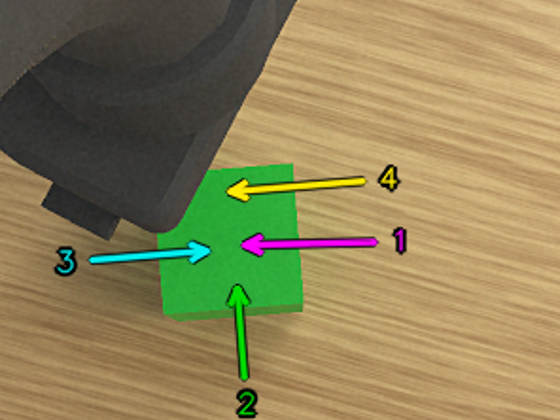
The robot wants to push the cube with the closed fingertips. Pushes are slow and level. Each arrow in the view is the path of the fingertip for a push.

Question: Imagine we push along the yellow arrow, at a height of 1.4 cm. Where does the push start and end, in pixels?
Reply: From (362, 181) to (230, 191)

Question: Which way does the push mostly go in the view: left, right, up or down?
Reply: left

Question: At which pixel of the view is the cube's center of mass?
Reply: (232, 247)

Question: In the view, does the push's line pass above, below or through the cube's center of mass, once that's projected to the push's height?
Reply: Above it

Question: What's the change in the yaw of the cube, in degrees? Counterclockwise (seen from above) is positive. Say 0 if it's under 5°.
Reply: 44
